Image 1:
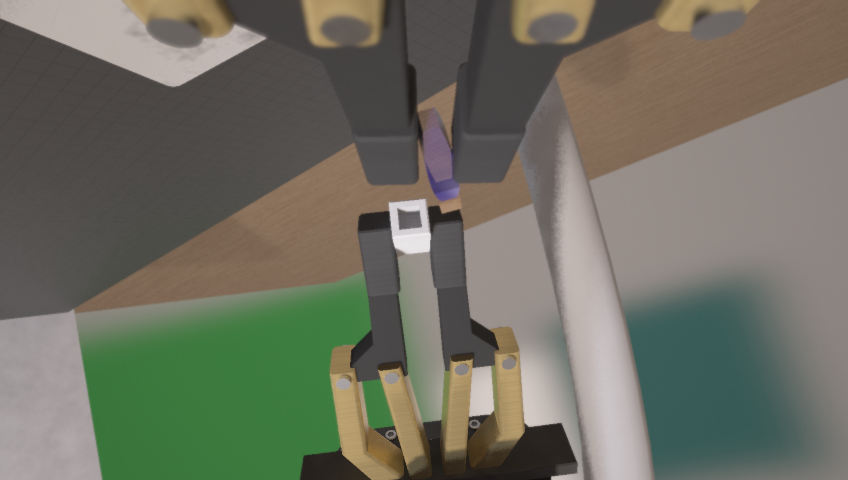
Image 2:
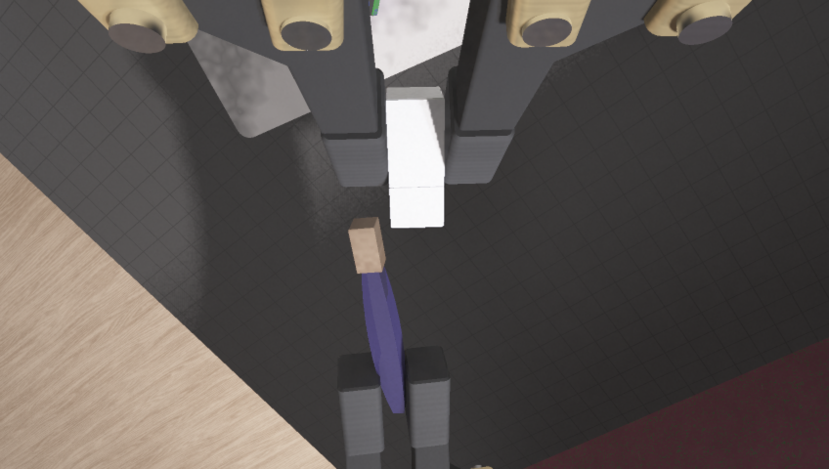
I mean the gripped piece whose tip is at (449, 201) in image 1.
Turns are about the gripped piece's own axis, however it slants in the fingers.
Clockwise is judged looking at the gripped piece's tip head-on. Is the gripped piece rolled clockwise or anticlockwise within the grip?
clockwise
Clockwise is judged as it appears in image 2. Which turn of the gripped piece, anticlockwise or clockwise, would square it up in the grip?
anticlockwise
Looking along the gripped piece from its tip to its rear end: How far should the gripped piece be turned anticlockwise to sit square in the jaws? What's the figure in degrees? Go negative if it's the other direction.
+13
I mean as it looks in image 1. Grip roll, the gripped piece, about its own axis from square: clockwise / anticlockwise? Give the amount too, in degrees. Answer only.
anticlockwise, 13°
